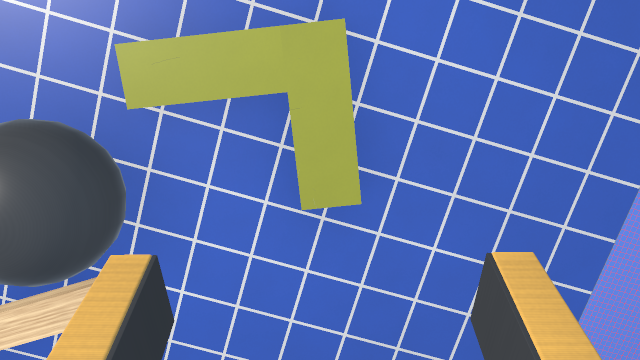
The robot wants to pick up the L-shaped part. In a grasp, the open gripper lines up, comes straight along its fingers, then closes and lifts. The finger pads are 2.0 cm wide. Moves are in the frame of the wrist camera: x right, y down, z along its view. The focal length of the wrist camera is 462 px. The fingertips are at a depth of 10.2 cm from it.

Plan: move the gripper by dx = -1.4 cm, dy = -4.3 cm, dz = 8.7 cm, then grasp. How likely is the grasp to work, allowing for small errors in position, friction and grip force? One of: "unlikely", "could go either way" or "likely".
could go either way

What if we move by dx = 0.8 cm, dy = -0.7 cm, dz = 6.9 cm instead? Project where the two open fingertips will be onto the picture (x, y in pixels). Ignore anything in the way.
[249, 225] and [435, 224]

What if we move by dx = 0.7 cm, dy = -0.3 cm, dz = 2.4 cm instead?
[220, 258] and [472, 256]

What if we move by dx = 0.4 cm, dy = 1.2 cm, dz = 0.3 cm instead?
[188, 341] and [491, 339]
